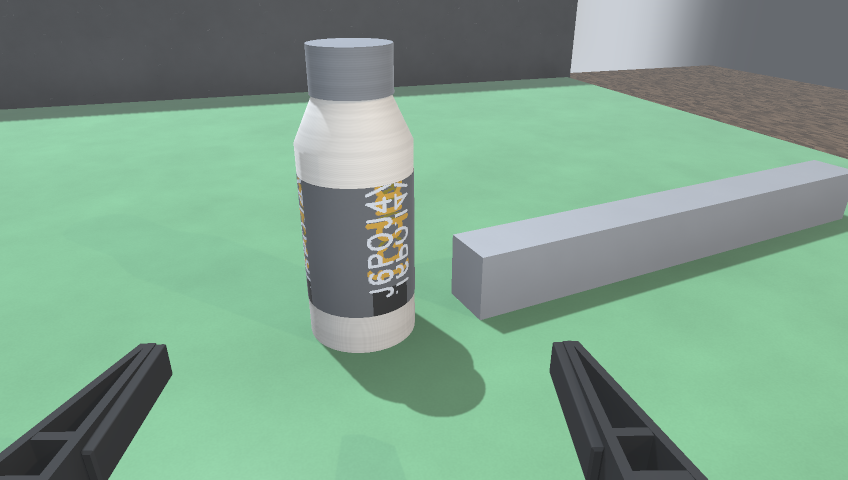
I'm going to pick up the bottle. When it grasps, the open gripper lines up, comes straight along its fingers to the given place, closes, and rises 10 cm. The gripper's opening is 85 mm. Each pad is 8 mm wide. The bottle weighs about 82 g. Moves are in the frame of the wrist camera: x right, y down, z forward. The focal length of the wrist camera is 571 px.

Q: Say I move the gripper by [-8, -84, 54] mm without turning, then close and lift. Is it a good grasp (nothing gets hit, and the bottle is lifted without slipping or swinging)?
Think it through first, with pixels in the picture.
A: Open fingertips: [220, 57] and [488, 57]
Their height above the table: 101 mm
Way in: clear.
The fingers overlap it by 12 mm from their tips.
Width at the pads: 27 mm
Once gripped, the pads press on it about 10° from head-on.
Weight: about 82 g
Center of mass: [357, 212]
The pads can hold that.
Answer: Yes.
